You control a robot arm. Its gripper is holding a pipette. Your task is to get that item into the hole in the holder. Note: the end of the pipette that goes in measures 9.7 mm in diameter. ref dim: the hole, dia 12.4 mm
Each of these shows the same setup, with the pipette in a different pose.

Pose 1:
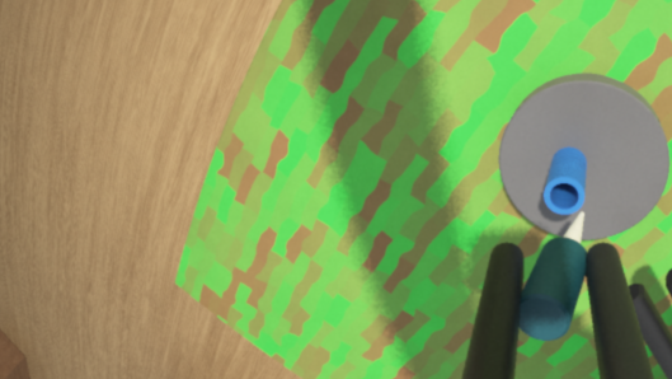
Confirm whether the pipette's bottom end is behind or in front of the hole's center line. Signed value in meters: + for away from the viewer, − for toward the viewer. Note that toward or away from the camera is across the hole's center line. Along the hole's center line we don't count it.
0.0036
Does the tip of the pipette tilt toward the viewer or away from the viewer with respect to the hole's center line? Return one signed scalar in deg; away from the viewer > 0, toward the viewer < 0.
0
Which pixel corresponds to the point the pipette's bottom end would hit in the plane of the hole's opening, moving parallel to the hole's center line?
[582, 206]

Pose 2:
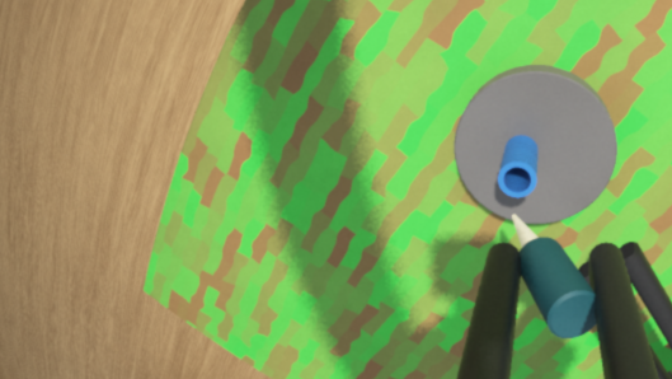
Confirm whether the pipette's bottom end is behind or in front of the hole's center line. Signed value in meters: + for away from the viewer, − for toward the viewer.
0.0063
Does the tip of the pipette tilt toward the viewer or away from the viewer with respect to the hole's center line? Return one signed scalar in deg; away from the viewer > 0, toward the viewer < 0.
5
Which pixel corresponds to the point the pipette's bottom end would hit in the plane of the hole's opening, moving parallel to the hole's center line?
[517, 192]
